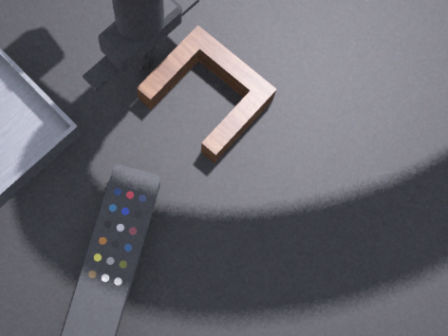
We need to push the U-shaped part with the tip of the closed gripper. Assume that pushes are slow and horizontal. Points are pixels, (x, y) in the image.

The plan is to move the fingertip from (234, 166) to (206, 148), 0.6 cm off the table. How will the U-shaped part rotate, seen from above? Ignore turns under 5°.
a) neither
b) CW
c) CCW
b
